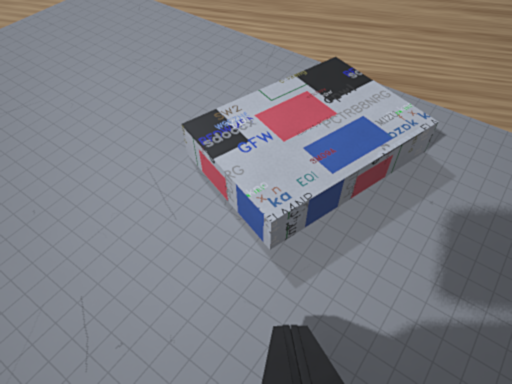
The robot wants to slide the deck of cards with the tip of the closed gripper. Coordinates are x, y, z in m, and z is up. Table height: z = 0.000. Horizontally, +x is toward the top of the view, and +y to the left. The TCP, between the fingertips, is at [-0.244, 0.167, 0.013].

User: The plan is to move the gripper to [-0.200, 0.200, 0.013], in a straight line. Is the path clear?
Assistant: Yes
